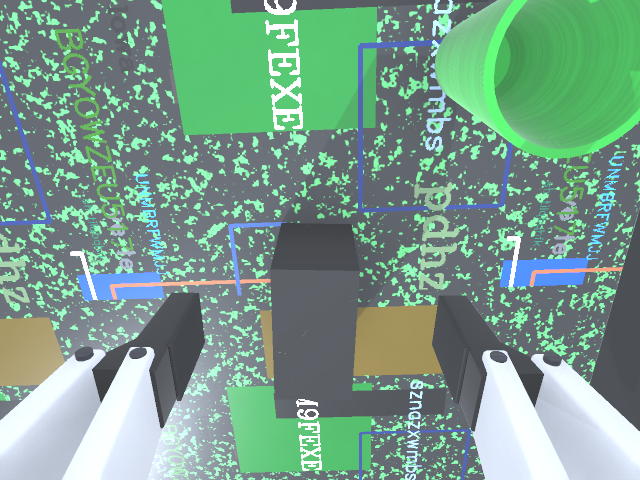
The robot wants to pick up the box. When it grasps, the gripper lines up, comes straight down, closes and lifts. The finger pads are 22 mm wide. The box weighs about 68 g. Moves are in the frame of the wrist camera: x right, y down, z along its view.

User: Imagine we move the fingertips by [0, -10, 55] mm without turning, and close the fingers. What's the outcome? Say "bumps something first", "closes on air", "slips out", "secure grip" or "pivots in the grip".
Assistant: closes on air
